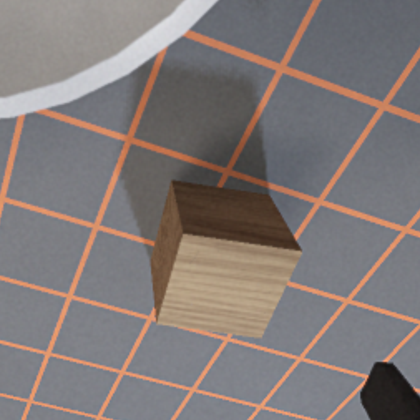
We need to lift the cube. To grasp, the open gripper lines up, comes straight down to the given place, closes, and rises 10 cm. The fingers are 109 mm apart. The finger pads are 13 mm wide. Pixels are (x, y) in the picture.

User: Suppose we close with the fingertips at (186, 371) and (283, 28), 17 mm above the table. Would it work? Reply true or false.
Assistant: true
